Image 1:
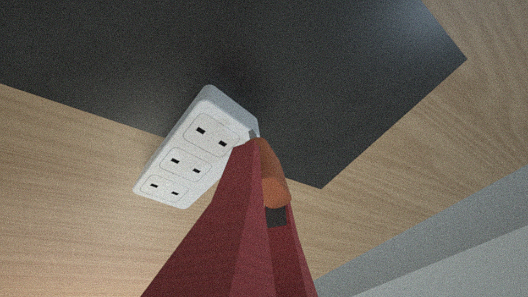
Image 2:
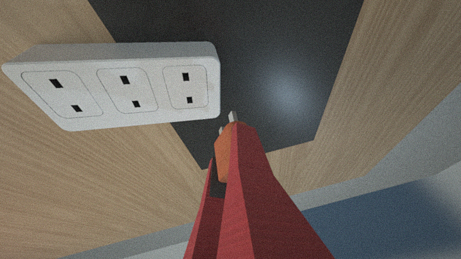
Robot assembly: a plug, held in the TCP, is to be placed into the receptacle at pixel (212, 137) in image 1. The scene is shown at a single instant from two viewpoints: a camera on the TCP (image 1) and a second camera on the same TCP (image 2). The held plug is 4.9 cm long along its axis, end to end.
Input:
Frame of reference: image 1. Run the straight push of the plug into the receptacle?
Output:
Not yet. Swing the plug's rear end 5° left and 5° closer to the camera, pivoting on its tip. Roll it 21° counterclockwise, as seen from its rear end. Shift the plug 38.0 mm left and 9.2 mm farther from the camera. Then guide it straight in.
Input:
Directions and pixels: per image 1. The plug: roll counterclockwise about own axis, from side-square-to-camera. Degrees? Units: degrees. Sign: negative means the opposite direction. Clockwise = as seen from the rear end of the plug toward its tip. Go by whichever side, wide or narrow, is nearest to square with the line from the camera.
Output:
15
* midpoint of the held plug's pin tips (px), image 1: (258, 141)
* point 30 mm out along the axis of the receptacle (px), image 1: (208, 161)
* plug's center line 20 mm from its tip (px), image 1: (263, 159)
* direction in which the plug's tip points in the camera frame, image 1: [-0.19, -0.70, 0.69]
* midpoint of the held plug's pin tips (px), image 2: (226, 121)
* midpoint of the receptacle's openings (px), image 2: (187, 89)
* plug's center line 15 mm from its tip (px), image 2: (229, 134)
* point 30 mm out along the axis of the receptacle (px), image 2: (188, 113)
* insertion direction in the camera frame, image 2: [-0.19, -0.72, 0.66]
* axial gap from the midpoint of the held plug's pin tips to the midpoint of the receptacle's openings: 16.7 mm
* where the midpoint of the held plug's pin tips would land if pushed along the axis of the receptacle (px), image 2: (223, 109)
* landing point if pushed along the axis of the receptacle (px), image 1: (256, 129)
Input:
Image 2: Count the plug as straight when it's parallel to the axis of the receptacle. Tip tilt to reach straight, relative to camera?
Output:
7° away from the camera.
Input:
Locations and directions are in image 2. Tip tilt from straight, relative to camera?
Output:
7° toward the camera.
